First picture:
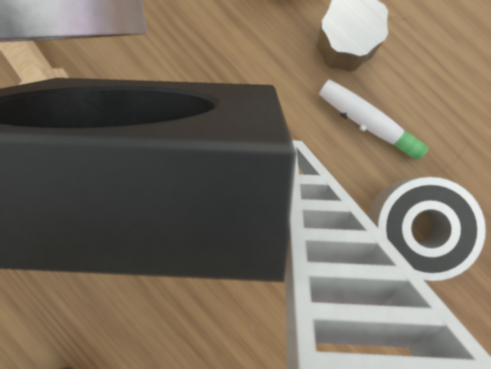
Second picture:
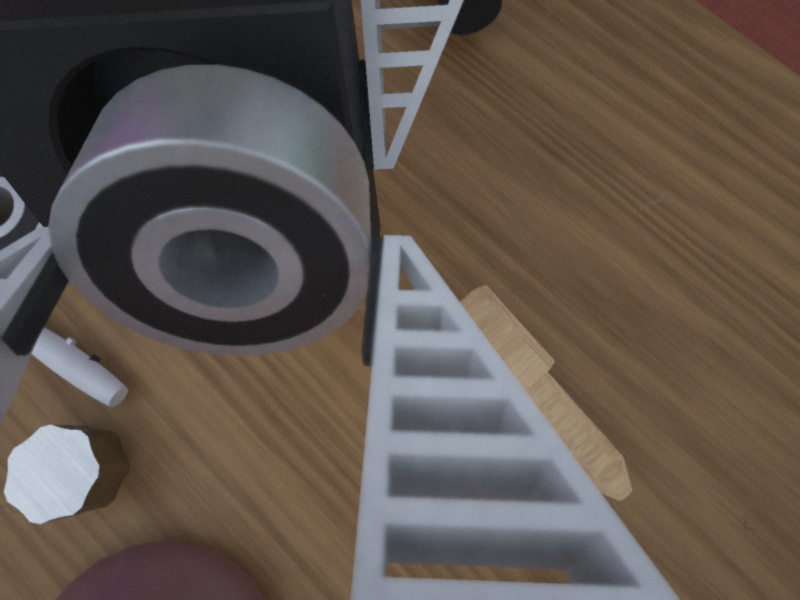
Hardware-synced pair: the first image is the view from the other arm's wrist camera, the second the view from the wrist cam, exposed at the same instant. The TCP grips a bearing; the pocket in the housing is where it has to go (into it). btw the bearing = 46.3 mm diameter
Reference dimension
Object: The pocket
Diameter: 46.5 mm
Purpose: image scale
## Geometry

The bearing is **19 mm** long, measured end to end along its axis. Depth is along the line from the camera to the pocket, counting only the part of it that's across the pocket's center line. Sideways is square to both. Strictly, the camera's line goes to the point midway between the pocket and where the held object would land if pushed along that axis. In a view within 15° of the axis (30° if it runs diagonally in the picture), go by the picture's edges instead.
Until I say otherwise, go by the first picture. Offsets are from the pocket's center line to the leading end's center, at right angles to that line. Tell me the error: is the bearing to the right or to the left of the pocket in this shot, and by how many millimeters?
To the left, 13 millimeters

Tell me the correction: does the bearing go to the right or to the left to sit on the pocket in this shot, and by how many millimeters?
To the right, 13 millimeters

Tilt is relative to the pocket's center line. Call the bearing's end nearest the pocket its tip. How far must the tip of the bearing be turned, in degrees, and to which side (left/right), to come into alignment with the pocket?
4 degrees, left

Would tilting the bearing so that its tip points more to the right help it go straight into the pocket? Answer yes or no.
no
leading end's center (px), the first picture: [25, 39]
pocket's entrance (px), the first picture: [108, 100]
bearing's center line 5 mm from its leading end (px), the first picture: [17, 10]
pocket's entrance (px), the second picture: [187, 170]
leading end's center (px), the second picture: [236, 193]
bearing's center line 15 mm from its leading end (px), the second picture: [223, 255]
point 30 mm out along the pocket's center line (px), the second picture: [138, 288]
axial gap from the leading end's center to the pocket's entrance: 12 mm
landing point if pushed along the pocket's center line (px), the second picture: [249, 151]
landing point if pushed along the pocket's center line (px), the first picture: [38, 101]
